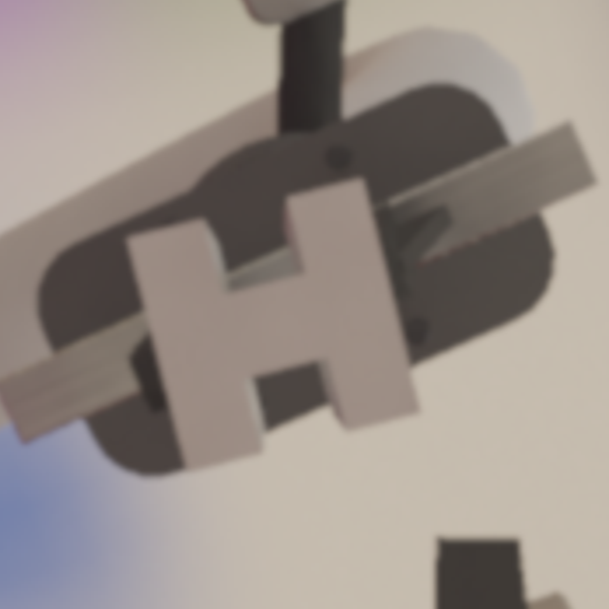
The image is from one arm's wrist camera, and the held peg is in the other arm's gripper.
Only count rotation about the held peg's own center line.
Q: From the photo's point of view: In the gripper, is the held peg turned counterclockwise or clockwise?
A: Clockwise
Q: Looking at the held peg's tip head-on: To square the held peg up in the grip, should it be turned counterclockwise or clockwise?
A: Counterclockwise
